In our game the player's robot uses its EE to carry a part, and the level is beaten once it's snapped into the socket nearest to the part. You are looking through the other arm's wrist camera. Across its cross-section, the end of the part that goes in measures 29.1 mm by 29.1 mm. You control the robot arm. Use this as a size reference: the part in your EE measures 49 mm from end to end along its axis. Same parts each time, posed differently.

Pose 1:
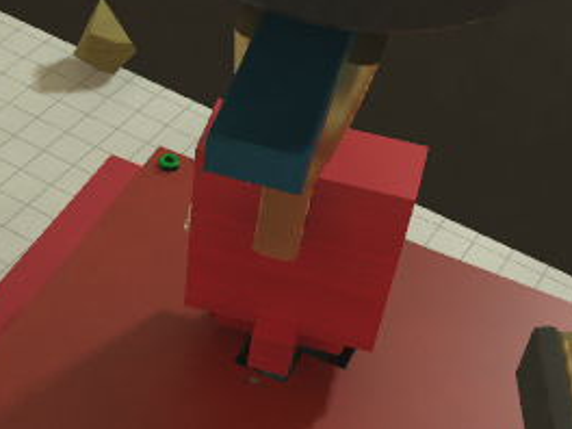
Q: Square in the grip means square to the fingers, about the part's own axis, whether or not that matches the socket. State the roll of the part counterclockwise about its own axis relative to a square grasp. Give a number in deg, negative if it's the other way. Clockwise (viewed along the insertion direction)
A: 0
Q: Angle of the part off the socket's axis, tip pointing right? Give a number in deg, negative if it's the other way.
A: +1
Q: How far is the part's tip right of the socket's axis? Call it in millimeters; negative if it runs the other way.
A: -1.3
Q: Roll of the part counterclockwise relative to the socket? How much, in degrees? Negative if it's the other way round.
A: +10
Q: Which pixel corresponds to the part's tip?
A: x=281, y=326

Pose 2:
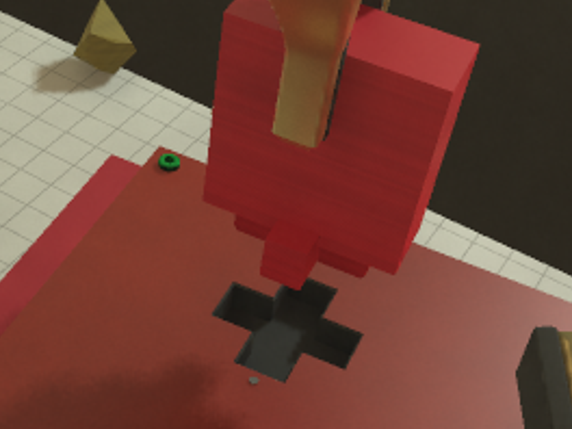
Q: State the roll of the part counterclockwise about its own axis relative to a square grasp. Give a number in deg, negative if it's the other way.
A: 0
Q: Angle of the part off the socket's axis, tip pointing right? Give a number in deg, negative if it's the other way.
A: 0
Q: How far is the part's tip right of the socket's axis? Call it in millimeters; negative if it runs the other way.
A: 0.0
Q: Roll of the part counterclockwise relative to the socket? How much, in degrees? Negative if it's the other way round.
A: 0
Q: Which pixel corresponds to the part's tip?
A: x=305, y=242

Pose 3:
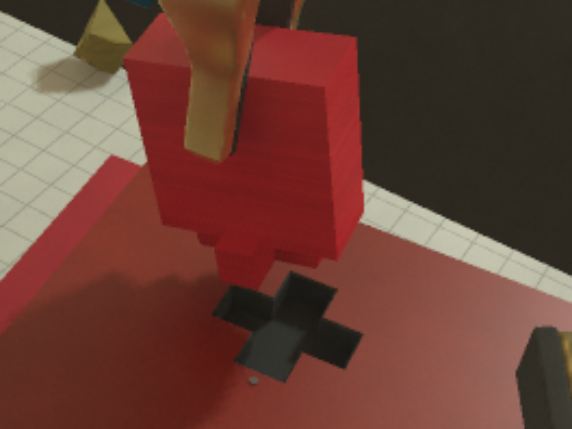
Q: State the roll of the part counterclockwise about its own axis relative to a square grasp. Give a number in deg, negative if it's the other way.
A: -1
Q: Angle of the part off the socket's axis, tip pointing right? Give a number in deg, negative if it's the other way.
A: +14
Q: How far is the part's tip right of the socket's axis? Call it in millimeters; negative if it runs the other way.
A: -8.4
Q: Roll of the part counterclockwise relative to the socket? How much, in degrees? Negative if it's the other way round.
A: 0
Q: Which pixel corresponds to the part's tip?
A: x=265, y=244

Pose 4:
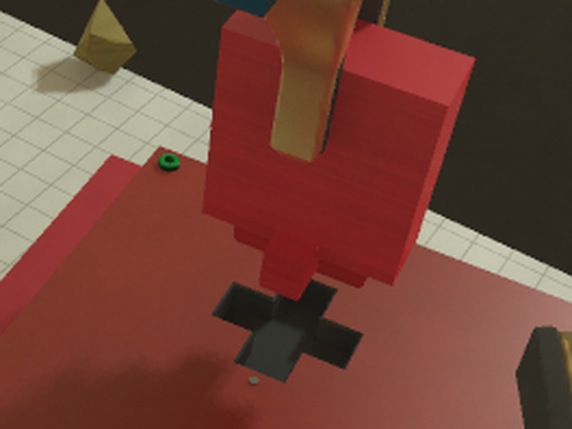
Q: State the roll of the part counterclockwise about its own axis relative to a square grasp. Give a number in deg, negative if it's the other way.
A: 0
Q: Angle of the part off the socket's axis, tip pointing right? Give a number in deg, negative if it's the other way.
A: 0
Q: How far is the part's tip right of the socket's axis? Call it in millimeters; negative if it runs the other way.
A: +0.2
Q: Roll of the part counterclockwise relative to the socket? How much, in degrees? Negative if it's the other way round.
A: 0
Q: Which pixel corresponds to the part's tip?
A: x=304, y=252

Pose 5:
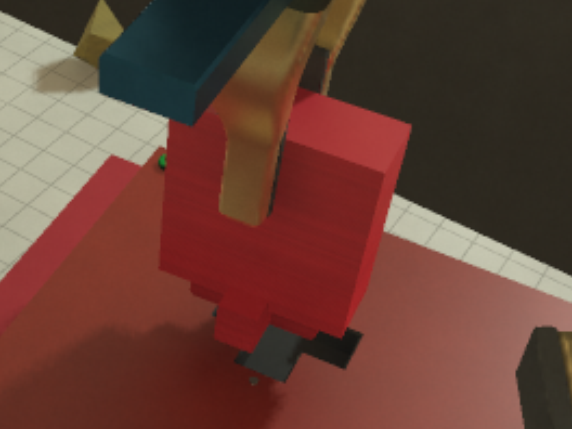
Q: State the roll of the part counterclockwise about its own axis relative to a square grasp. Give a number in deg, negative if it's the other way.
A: 0
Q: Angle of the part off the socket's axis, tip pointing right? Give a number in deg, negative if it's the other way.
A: +1
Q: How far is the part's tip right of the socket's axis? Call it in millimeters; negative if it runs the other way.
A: -7.1
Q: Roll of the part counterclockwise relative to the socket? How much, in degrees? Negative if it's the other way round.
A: +1
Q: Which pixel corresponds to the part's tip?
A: x=258, y=305
